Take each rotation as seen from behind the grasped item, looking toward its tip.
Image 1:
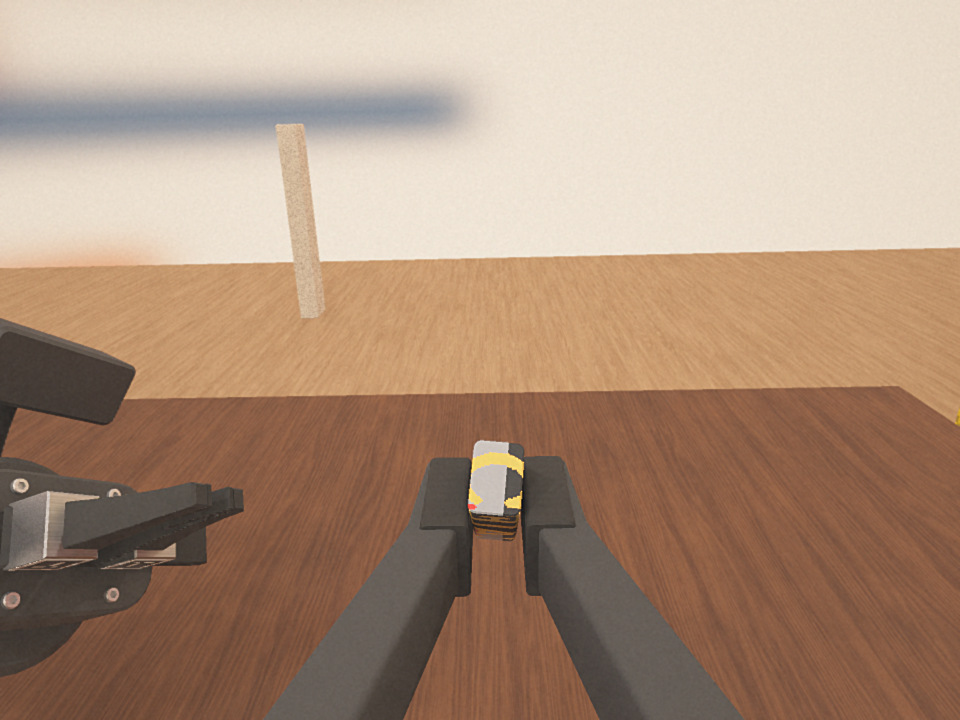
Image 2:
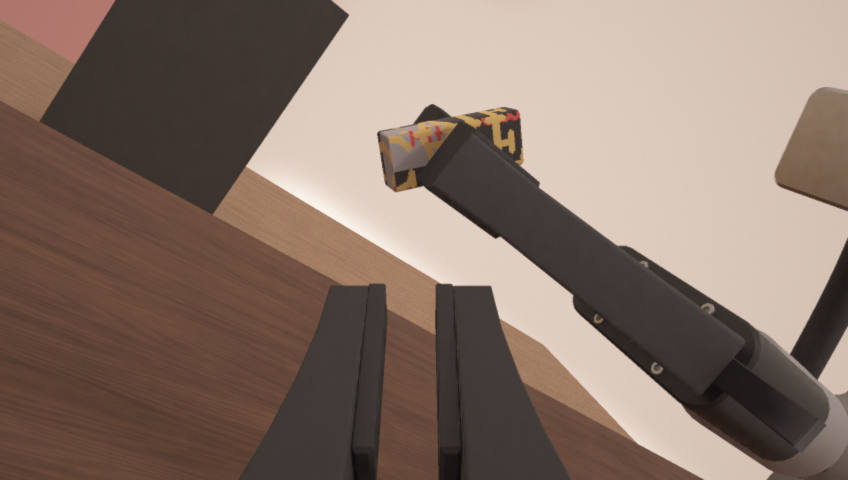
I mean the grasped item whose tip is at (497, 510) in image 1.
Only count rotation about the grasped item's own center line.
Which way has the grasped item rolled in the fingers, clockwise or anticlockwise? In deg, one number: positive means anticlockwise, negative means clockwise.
-6
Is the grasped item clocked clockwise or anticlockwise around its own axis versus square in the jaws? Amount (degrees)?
Clockwise, 6 degrees
